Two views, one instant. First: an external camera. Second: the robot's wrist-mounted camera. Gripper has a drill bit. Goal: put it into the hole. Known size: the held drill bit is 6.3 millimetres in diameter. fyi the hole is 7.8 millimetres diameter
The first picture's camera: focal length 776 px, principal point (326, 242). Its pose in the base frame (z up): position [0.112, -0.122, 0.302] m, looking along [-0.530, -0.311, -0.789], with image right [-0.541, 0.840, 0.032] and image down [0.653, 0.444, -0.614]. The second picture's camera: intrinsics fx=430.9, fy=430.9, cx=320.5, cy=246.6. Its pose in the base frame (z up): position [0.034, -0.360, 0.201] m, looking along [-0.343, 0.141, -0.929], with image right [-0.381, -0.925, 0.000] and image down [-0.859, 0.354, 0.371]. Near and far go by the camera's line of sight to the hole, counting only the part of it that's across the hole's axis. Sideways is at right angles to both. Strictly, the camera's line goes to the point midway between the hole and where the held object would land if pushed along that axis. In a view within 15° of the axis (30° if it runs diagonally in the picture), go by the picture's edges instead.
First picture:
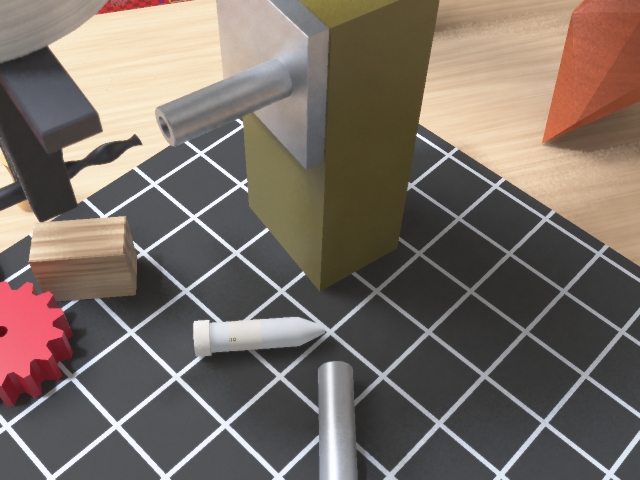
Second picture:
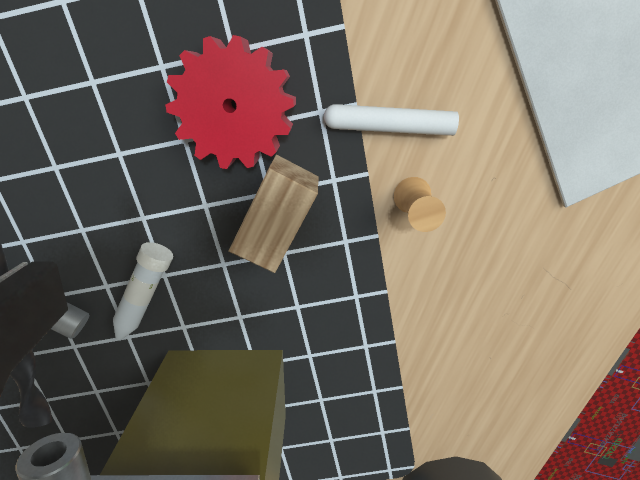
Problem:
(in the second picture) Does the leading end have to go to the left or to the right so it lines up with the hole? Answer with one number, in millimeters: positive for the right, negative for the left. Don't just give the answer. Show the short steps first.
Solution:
Leading end at (37, 422), hole at (48, 453)
Gap along the axis ≈ 9.8 mm
Pushed straight in, it lands at (47, 453)
Its miss has a component of 1.4 px to the left
Scale that way ≈ 5.08 px/mm
Offset = 1.4 / 5.08 = 0.3 mm
Answer: +0.3
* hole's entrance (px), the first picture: (164, 127)
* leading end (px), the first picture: (138, 139)
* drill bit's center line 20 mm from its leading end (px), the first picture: (81, 164)
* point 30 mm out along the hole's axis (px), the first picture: (80, 163)
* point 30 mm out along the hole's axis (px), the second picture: (16, 352)
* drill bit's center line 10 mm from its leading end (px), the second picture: (27, 389)
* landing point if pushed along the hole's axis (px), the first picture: (165, 128)
